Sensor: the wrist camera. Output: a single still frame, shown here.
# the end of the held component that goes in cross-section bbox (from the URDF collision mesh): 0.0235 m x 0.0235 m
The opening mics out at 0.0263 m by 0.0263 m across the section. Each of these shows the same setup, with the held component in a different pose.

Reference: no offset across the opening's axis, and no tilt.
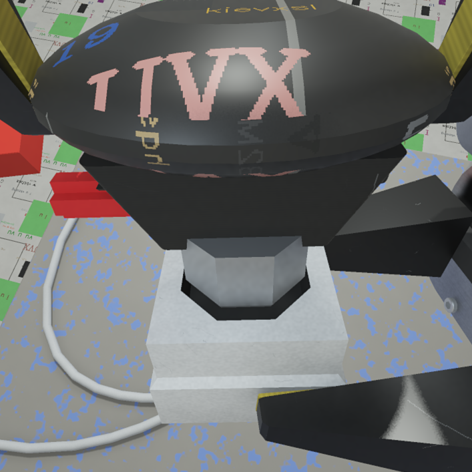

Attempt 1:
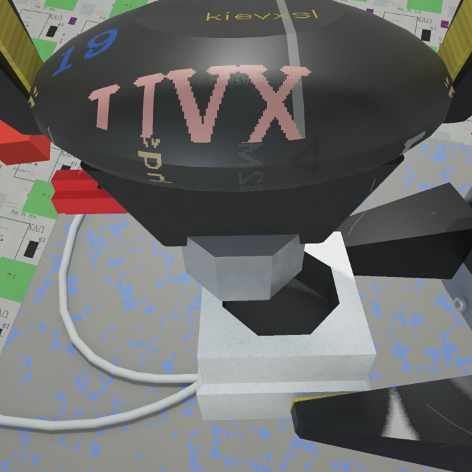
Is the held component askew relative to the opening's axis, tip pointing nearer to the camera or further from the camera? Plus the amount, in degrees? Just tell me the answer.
further, 1 degree

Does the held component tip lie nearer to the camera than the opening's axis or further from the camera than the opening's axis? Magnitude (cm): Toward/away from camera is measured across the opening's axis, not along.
nearer, 0.07 cm

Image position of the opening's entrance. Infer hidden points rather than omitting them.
(278, 285)

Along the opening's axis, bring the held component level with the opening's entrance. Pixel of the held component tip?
(244, 287)

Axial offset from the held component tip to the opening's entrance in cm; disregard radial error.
1.01 cm

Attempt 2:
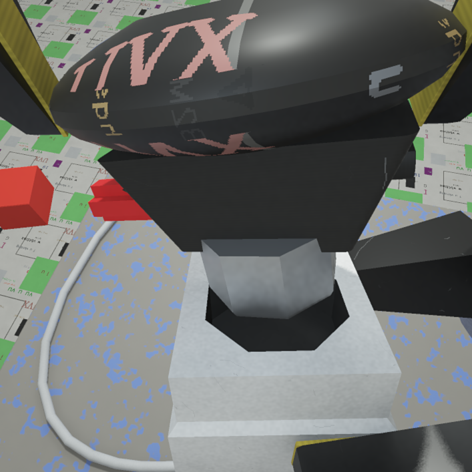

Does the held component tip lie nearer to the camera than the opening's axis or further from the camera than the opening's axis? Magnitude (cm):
further, 0.33 cm

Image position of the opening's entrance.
(274, 298)

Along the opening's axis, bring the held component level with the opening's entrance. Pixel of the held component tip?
(273, 287)

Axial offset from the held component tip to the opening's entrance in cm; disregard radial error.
0.25 cm

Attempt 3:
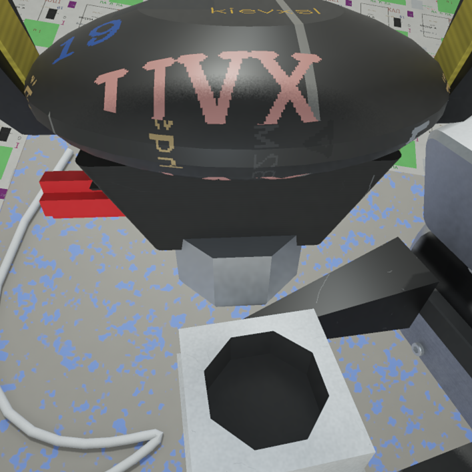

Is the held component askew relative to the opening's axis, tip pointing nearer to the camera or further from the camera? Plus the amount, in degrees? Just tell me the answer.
0 degrees

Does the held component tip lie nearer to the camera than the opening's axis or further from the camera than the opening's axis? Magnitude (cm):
further, 1.36 cm

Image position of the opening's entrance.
(265, 383)

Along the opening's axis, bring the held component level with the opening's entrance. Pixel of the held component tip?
(235, 329)

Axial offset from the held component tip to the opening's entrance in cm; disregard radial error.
2.33 cm

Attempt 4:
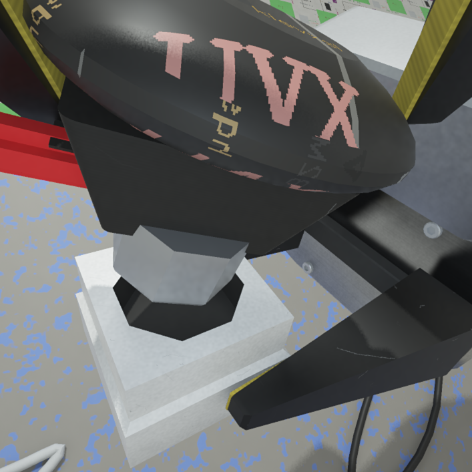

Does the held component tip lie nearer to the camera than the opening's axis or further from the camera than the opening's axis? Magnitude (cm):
nearer, 0.03 cm

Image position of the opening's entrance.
(180, 286)

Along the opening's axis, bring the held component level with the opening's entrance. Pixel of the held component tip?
(171, 286)

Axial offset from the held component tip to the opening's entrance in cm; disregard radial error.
0.80 cm

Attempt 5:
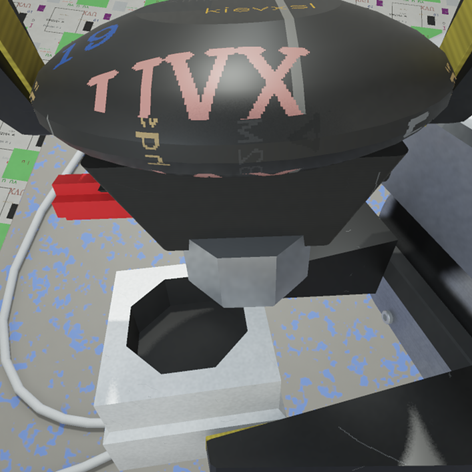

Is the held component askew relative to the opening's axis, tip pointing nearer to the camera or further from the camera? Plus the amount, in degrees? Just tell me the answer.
0 degrees

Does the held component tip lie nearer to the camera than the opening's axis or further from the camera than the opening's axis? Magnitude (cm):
further, 0.15 cm

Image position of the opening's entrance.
(187, 318)

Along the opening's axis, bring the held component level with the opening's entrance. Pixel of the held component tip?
(248, 306)

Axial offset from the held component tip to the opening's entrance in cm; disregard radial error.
1.33 cm

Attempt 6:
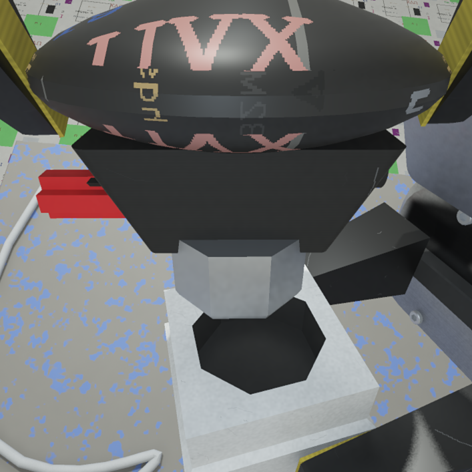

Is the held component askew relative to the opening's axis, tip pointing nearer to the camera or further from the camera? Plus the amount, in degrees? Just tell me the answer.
nearer, 6 degrees

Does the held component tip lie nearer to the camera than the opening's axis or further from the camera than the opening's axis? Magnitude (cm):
further, 0.35 cm

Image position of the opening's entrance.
(257, 332)

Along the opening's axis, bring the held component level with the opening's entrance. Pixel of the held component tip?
(239, 319)

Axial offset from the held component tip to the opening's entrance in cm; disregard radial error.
1.21 cm
